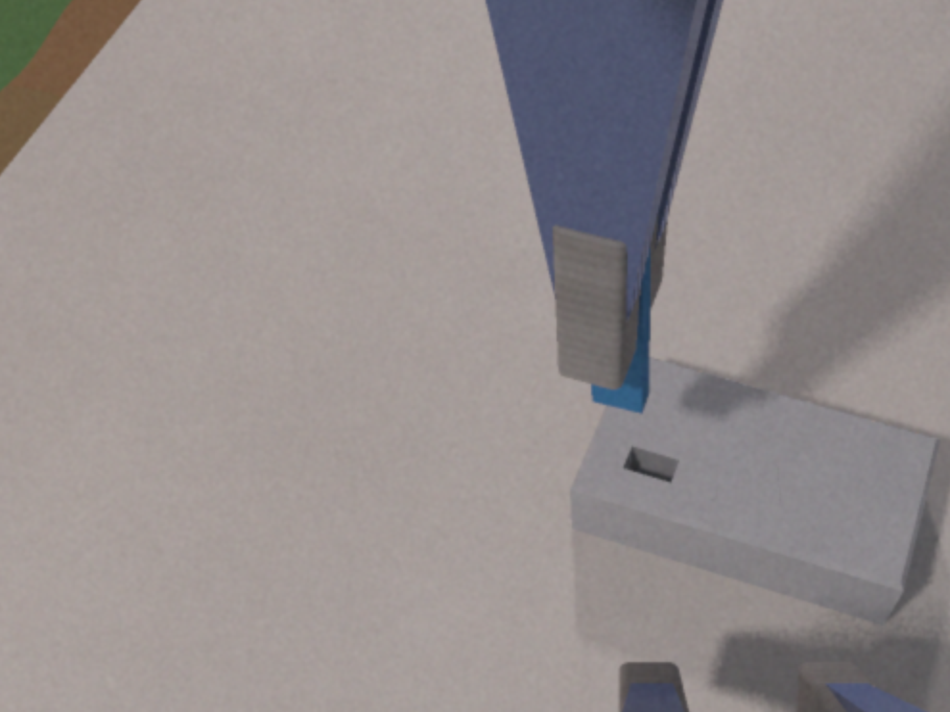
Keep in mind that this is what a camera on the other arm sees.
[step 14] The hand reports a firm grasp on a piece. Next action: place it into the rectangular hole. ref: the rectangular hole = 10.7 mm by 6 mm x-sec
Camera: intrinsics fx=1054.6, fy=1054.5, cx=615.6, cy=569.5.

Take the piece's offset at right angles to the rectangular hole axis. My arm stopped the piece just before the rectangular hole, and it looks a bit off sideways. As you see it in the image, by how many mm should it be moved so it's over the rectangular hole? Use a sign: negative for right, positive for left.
-6.7 mm
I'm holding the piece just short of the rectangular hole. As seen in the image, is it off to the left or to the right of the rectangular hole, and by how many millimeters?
To the left, 6.7 mm
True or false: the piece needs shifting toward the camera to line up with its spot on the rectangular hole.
False
